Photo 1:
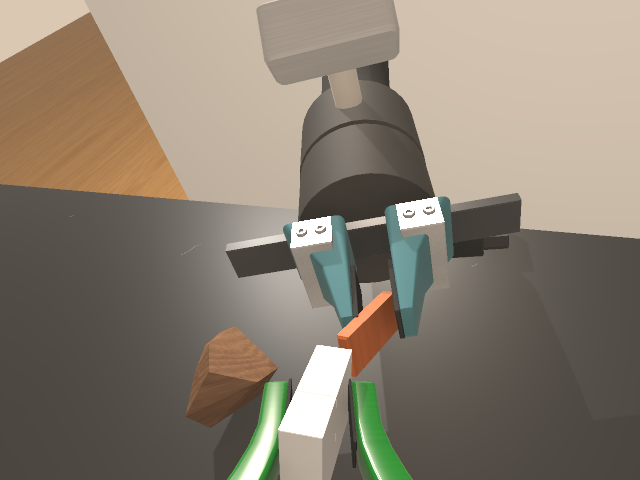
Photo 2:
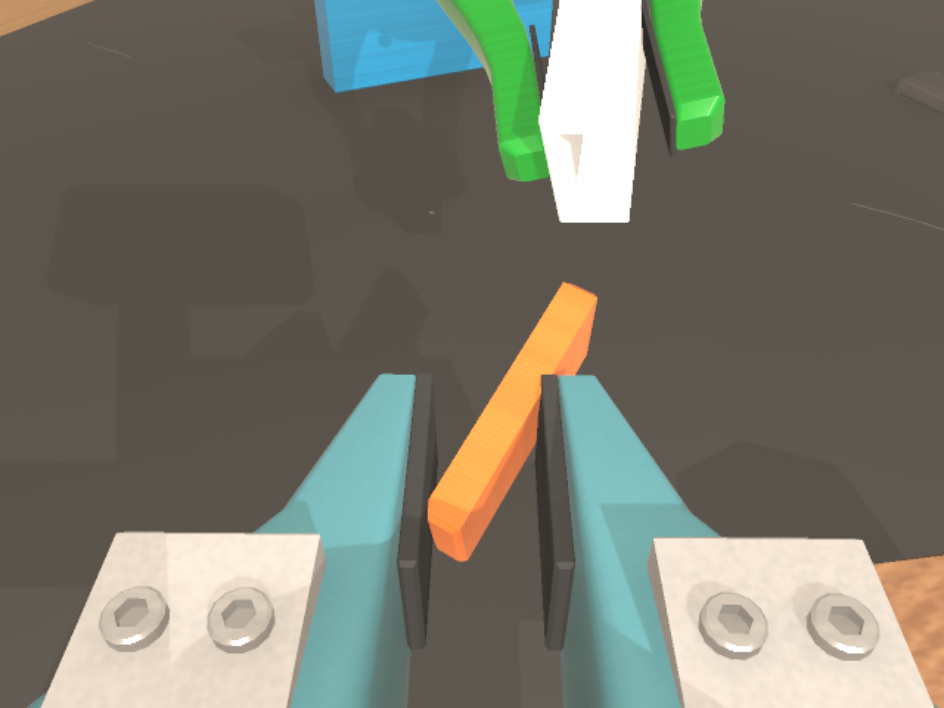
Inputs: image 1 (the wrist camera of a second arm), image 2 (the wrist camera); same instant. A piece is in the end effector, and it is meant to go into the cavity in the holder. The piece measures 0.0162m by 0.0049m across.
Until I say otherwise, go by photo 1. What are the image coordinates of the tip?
(345, 357)
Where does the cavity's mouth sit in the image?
(334, 377)
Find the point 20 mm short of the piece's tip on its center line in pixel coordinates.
(372, 328)
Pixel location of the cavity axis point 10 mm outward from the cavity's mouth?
(341, 358)
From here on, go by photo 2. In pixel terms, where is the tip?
(578, 316)
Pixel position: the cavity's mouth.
(586, 176)
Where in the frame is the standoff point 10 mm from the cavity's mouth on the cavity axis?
(578, 234)
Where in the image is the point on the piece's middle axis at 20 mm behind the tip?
(507, 435)
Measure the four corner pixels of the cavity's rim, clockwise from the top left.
(557, 134), (603, 133), (612, 214), (572, 214)
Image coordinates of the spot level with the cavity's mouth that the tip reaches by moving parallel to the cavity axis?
(593, 203)
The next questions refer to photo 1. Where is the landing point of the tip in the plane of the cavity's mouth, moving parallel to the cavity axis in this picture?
(332, 393)
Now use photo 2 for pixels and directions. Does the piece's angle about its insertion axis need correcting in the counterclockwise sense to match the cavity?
Yes.
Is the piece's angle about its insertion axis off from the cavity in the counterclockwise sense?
No.
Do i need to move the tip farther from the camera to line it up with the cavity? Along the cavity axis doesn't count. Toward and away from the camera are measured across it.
no
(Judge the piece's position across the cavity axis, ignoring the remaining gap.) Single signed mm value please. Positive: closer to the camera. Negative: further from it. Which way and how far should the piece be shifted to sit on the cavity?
5.8
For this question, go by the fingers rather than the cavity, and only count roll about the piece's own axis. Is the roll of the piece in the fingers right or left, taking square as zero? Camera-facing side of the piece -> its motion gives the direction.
left
